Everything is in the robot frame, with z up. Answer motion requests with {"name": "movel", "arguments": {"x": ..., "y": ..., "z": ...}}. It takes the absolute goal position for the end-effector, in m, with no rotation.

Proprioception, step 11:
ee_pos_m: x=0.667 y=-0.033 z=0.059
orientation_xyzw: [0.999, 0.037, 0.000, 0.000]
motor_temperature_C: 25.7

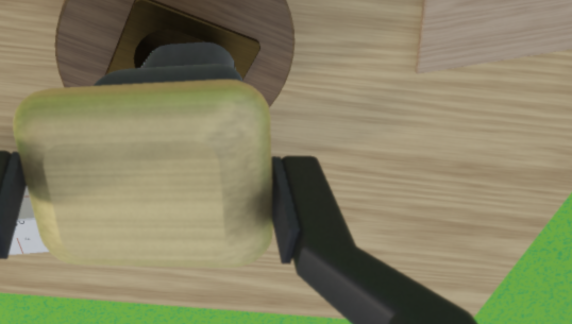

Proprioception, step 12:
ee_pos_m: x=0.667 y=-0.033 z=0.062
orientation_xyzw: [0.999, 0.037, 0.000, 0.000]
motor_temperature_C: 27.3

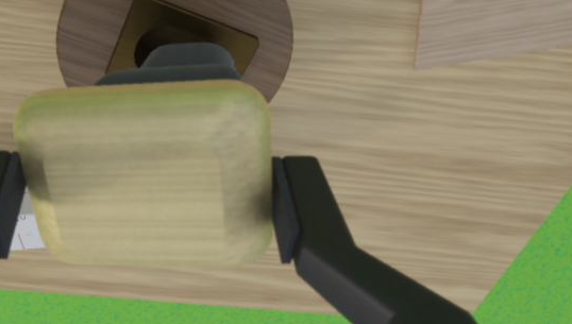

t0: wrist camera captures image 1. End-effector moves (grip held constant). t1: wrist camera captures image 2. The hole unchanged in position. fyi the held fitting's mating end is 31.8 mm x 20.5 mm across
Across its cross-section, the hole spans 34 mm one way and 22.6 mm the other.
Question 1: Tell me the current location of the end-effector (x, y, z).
x=0.667 y=-0.033 z=0.062

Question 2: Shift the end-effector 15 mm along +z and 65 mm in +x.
{"name": "movel", "arguments": {"x": 0.732, "y": -0.033, "z": 0.077}}
